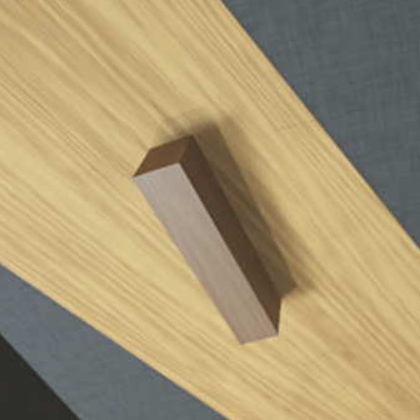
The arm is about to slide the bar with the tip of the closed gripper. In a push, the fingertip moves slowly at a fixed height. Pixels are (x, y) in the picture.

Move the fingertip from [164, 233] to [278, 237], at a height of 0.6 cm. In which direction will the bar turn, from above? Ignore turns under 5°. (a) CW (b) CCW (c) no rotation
a
